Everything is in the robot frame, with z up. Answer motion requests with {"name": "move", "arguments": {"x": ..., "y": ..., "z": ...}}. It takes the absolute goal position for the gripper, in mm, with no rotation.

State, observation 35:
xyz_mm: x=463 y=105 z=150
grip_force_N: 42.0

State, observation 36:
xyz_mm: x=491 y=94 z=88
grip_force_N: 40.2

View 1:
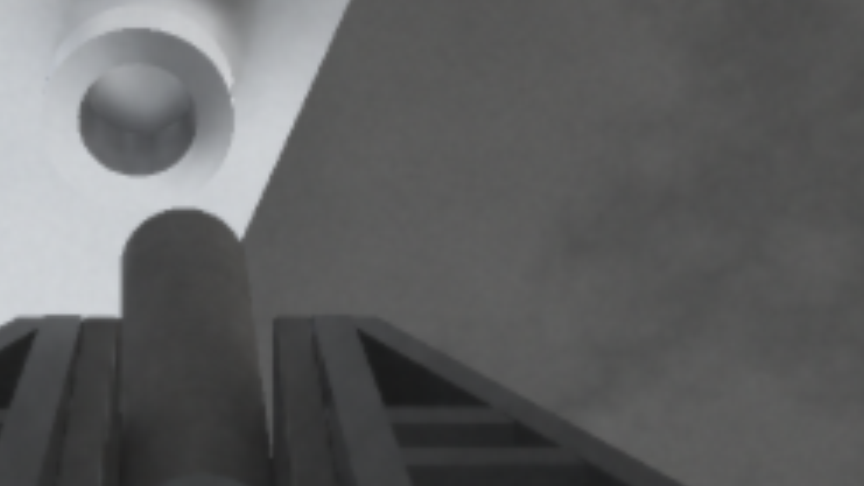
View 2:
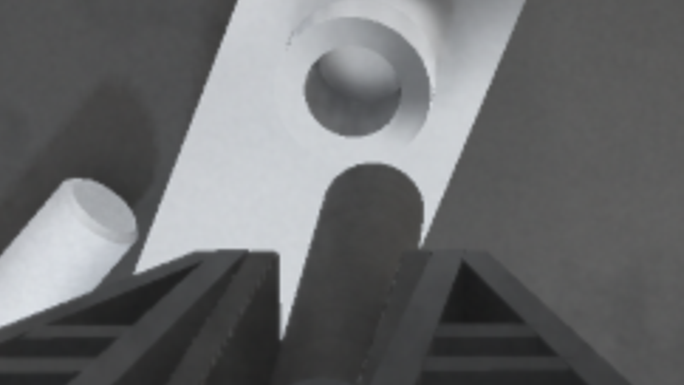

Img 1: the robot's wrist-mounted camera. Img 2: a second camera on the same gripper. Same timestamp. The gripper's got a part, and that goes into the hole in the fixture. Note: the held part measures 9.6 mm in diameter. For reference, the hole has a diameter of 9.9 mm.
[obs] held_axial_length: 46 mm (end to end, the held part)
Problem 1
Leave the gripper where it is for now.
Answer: {"name": "move", "arguments": {"x": 491, "y": 94, "z": 88}}
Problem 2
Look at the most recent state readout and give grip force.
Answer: 40.2 N
